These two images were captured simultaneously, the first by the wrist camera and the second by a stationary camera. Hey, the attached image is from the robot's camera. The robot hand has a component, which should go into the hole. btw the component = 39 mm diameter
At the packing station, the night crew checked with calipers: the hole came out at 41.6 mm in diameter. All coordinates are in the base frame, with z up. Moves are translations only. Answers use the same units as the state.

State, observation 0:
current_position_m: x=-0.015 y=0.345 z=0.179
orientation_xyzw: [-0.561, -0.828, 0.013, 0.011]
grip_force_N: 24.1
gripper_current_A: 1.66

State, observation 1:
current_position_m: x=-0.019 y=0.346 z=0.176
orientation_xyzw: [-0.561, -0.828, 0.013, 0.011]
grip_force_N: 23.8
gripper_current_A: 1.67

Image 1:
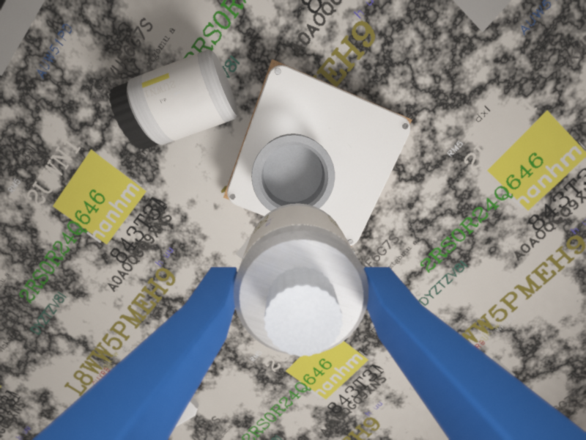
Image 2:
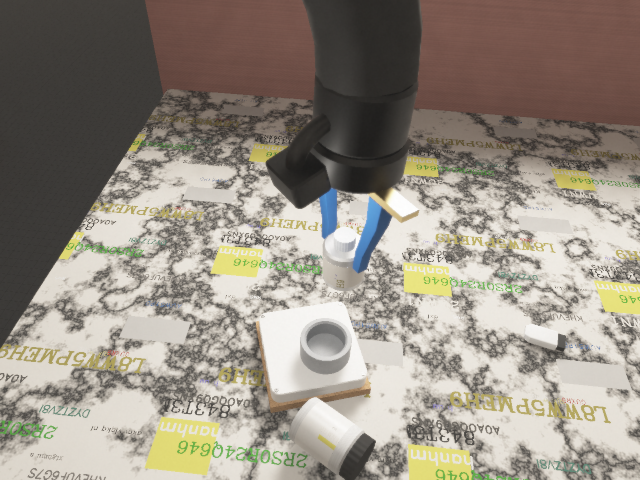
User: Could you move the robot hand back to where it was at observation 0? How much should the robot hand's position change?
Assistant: x=0.004 y=-0.001 z=0.003
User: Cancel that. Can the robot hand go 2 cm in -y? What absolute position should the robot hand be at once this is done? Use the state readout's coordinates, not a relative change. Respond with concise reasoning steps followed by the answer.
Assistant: Now at x=-0.019 y=0.346 z=0.176
Move by x=0.000 y=-0.020 z=0.000
x: -0.019 + 0.000 = -0.019
y: 0.346 - 0.020 = 0.326
z: 0.176 + 0.000 = 0.176
=> x=-0.019 y=0.326 z=0.176
